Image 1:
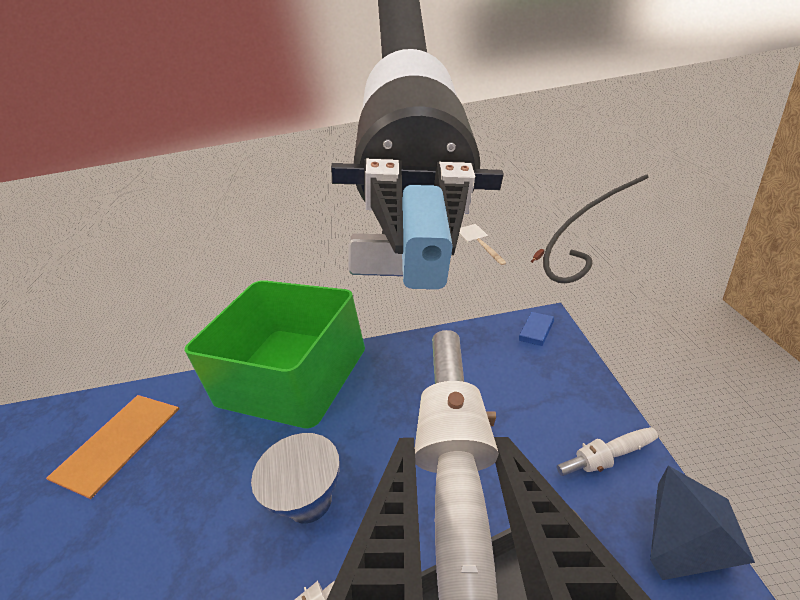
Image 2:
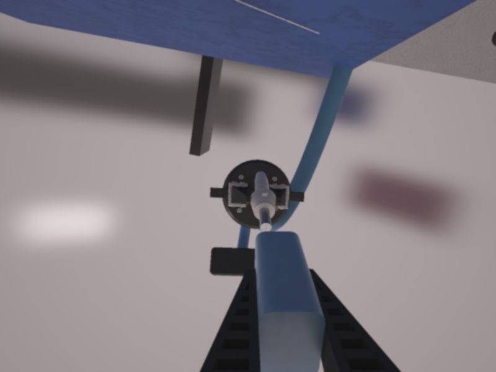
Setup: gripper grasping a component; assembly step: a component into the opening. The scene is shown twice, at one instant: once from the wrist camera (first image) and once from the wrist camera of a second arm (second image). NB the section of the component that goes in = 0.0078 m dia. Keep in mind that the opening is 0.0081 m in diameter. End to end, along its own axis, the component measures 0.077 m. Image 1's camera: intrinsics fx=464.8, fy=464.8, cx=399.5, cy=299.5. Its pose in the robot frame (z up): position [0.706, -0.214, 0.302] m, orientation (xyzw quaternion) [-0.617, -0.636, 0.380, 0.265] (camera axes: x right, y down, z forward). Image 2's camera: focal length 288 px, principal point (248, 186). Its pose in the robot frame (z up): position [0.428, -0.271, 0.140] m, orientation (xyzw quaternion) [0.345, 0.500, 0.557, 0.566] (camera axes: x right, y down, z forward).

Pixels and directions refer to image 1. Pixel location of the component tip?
(445, 338)
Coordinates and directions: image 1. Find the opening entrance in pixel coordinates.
(431, 253)
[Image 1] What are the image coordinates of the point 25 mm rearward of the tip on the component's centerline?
(452, 418)
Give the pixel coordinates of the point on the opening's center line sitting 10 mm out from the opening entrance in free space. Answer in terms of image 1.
(433, 268)
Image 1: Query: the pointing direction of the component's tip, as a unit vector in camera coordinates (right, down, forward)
[0.00, -0.75, 0.66]
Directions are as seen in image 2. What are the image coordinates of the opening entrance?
(279, 268)
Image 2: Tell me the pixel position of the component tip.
(265, 227)
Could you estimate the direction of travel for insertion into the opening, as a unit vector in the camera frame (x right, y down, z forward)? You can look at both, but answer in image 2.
[0.00, 0.37, -0.93]
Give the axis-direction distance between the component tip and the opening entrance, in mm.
63.3 mm
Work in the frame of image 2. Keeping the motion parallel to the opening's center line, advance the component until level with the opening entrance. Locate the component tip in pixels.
(273, 295)
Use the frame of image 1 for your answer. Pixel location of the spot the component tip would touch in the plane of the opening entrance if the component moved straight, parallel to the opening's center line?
(430, 221)
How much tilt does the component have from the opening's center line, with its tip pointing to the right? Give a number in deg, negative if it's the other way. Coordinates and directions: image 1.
2
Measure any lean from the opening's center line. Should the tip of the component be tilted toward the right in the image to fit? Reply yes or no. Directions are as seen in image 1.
no
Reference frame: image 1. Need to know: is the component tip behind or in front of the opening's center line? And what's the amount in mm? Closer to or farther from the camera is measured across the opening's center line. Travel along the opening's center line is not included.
In front, 15.3 mm
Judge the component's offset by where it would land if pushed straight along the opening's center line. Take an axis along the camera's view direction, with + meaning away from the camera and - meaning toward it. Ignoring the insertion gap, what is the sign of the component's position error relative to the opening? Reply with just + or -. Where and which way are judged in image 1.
-
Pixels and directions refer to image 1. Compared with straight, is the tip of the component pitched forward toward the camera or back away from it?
The tip is pitched forward toward the camera.
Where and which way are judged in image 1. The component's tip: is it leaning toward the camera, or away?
toward
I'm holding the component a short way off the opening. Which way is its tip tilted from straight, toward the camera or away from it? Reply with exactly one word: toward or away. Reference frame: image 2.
away
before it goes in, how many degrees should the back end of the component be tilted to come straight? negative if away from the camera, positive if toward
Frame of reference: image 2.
-8°
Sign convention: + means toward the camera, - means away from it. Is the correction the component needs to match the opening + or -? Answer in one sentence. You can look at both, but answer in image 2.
The correction is +.
